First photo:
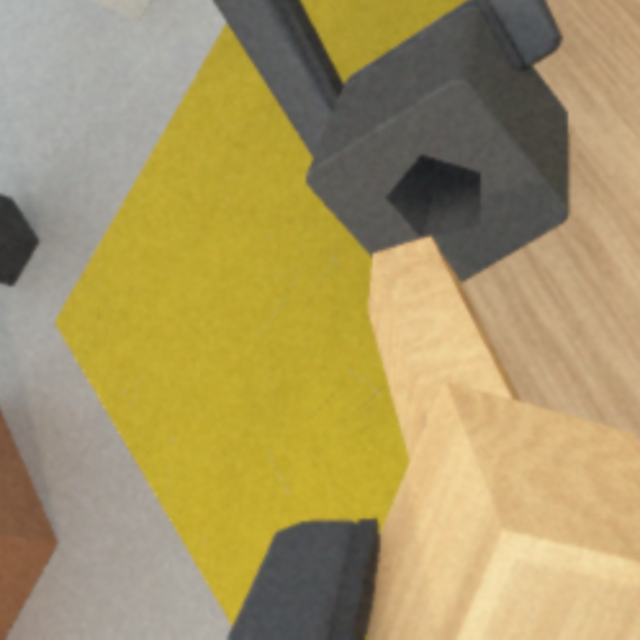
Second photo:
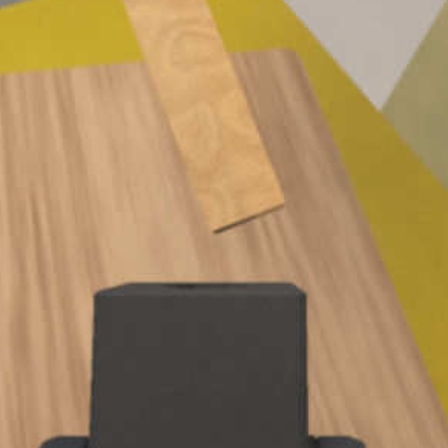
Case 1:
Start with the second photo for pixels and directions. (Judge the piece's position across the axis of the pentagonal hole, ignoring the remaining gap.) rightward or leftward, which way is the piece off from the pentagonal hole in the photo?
rightward
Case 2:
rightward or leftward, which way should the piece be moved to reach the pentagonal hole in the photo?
leftward
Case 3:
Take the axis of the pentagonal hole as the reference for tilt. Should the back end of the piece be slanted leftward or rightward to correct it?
It should be slanted rightward.
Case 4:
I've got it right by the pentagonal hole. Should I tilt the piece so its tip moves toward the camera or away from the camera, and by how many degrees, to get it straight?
Tip toward the camera, 2.1°
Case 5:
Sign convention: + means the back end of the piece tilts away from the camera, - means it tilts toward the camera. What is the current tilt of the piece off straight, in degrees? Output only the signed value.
-2.1
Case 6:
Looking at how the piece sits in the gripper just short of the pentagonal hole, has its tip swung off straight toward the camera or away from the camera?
Its tip has swung 2.1° away from the camera.
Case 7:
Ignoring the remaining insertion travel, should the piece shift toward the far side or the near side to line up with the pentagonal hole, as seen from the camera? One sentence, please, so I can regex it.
It should shift toward the near side.
